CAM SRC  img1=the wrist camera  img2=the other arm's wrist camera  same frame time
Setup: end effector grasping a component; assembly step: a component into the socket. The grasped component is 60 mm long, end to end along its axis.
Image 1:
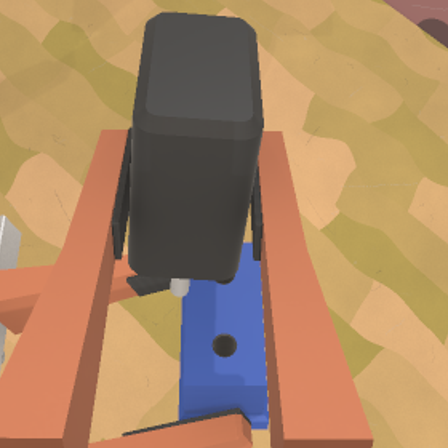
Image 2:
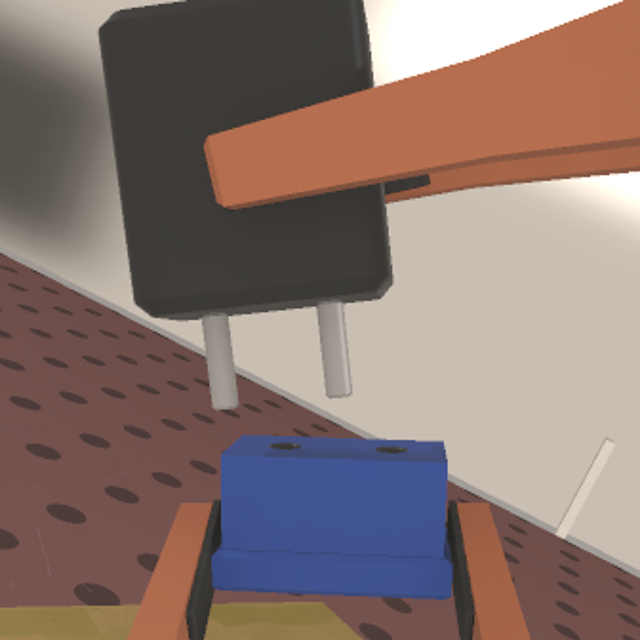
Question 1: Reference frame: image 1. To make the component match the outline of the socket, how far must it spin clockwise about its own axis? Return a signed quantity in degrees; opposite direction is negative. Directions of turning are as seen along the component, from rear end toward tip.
-1
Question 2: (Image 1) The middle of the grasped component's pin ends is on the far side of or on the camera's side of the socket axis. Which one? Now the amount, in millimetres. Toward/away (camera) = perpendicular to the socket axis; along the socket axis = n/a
8.5 mm to the far side
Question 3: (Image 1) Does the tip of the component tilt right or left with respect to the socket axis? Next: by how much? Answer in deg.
5° left
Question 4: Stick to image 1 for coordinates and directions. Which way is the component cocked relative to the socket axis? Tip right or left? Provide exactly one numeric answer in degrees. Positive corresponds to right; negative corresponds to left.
-5
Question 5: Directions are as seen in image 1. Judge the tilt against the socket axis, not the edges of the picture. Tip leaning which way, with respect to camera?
Toward the camera.
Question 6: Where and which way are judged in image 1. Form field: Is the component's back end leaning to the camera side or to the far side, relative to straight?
The back end leans 8° to the far side.
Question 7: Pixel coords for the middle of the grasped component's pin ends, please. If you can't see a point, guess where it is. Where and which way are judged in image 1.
(180, 258)
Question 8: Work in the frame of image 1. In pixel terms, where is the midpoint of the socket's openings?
(224, 308)
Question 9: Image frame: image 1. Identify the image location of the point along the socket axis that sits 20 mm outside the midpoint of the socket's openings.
(225, 265)
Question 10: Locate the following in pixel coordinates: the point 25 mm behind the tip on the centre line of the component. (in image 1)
(188, 187)
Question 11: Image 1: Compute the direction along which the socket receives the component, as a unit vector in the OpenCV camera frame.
[-0.02, 0.71, 0.70]
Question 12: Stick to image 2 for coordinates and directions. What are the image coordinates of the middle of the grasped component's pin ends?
(282, 403)
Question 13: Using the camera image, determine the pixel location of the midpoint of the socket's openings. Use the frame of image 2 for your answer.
(338, 447)
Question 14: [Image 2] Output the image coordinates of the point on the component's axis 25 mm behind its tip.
(264, 248)
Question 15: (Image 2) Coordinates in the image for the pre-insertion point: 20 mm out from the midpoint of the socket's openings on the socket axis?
(340, 335)
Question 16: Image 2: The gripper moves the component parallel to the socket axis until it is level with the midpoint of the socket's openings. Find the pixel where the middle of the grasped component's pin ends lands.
(282, 458)
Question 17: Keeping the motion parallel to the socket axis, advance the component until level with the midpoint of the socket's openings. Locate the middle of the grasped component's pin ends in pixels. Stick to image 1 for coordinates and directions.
(181, 277)
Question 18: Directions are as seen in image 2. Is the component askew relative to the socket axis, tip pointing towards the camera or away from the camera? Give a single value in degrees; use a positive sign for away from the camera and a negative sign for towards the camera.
-6
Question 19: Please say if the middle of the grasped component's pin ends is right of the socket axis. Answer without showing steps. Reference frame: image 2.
No
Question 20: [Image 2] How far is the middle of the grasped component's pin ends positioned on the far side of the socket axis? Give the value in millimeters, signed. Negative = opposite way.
-9.8
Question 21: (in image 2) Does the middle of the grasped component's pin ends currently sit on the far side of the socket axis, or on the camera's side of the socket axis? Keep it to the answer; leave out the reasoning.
Camera's side
